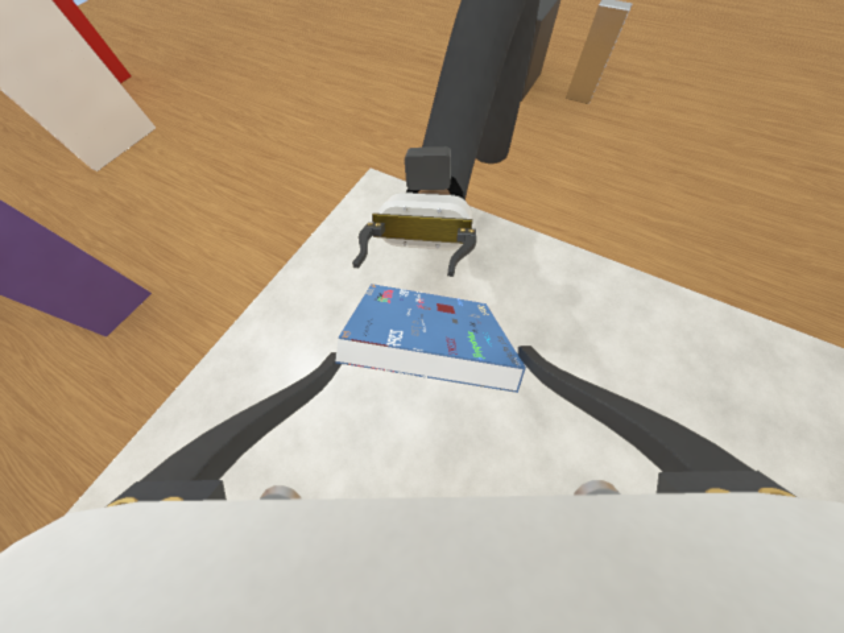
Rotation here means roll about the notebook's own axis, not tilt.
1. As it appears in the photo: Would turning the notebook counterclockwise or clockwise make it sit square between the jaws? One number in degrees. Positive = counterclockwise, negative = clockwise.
+13
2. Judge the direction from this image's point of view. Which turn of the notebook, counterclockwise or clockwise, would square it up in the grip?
counterclockwise
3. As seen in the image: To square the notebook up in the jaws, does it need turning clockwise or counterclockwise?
counterclockwise
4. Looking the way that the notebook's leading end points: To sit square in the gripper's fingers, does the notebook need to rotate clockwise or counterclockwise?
counterclockwise
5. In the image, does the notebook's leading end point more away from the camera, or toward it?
away
